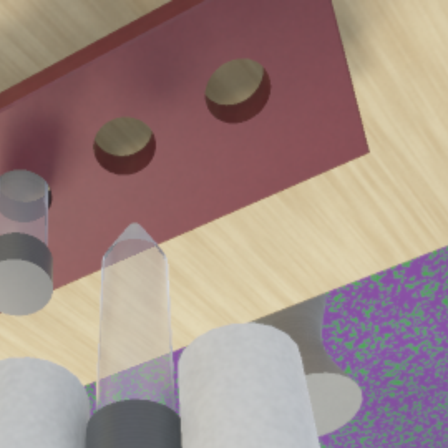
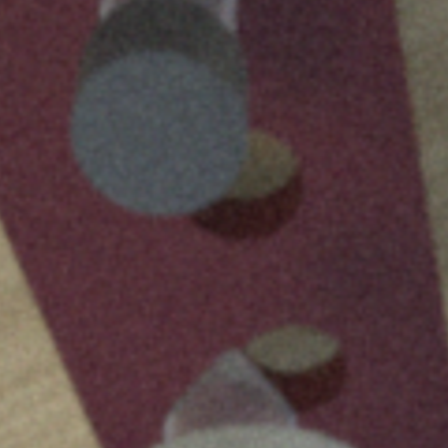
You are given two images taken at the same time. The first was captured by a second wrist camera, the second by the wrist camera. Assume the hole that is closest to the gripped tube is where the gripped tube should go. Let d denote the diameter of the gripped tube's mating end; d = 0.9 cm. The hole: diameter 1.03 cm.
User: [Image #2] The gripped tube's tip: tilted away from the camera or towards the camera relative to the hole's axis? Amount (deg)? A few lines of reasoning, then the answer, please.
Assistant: If it were straight, the gripped tube would be seen about 39° from end-on
It's seen about 35° from end-on
Its tail end leans 39 - 35 = 4° towards the camera, so its tip points away from the camera
So: Away, 4 degrees

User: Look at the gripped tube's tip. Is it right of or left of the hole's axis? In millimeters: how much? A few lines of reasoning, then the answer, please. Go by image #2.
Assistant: Tip at (232, 363), hole at (241, 187)
Gap along the axis ≈ 22.1 mm
Pushed straight in, it lands at (235, 187)
Its miss has a component of 5.3 px left
Scale that way ≈ 12.17 px/mm
Offset = 5.3 / 12.17 = 0.4 mm
So: Left, 0.4 mm
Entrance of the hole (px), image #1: (124, 147)
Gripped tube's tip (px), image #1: (134, 229)
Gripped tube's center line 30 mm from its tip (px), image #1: (135, 385)
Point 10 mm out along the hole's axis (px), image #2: (240, 262)
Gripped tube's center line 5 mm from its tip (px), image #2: (231, 406)
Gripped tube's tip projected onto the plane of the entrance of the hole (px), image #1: (125, 149)
